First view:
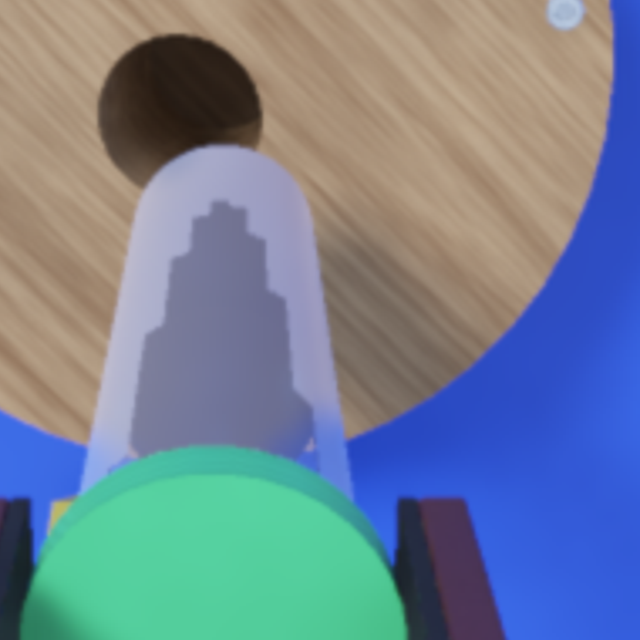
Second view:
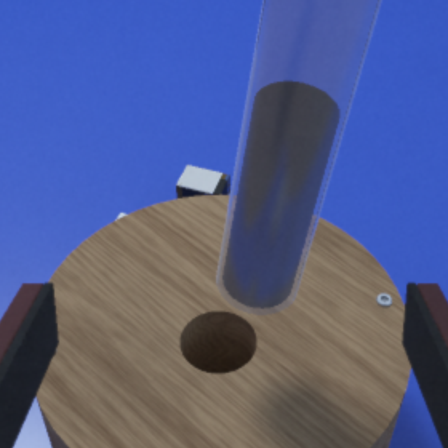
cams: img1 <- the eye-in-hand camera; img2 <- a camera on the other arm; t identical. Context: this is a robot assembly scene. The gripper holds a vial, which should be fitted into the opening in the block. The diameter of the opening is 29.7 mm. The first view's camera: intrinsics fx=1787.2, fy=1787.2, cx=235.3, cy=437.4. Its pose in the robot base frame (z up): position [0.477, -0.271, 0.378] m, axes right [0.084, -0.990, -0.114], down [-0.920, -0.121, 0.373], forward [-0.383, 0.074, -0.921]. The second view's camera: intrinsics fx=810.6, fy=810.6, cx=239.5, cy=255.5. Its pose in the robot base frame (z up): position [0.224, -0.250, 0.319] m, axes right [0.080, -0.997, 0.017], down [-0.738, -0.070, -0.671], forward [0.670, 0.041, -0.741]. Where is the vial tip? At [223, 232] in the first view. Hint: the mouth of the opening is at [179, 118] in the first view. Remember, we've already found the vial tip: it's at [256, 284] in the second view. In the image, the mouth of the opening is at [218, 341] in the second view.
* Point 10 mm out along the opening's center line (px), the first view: [171, 130]
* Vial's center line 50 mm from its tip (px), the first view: [220, 336]
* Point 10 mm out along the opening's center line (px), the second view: [218, 325]
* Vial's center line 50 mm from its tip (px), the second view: [281, 173]
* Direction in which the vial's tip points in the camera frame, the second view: [-0.13, 0.67, 0.73]
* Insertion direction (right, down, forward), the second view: [-0.02, 0.67, 0.74]
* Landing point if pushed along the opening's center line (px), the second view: [253, 359]
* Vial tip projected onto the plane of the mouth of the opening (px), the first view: [252, 166]
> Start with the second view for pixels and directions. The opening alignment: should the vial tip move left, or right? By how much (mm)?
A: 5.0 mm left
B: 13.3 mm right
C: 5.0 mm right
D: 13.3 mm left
D
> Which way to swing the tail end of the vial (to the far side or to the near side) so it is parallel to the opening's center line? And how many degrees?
Near side, 0.2°
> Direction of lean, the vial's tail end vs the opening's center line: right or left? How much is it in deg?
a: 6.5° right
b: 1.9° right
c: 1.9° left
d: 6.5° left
a
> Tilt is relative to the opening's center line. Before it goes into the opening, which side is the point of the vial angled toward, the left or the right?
It's angled toward the left.
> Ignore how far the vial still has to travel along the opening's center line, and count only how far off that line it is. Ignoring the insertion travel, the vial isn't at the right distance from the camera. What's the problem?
It's too close to the camera.
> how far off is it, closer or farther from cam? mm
closer, 8.1 mm
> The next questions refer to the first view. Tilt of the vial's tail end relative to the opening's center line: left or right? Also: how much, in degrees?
Right, 6.5°
